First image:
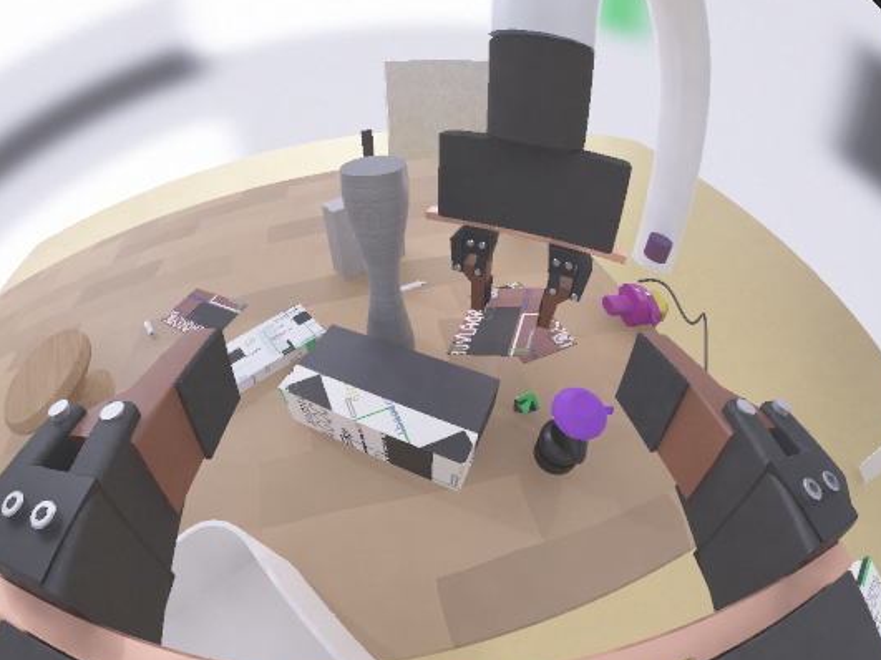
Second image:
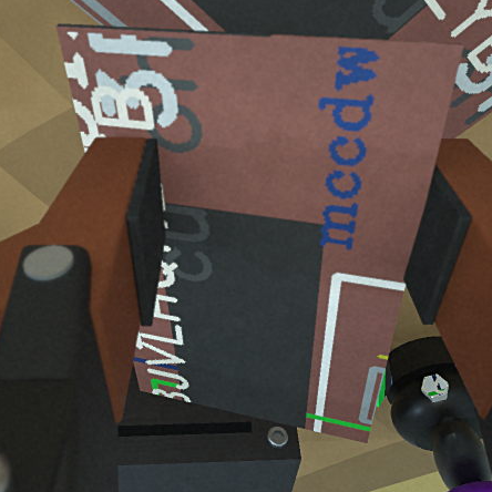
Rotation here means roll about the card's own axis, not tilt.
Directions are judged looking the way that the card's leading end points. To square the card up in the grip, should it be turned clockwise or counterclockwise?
Counterclockwise

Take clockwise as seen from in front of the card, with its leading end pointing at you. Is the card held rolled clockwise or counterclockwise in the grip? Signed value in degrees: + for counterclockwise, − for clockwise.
16

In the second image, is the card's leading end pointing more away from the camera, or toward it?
Away

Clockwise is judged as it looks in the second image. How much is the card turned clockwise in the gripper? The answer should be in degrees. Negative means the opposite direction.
16

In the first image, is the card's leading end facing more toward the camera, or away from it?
Toward
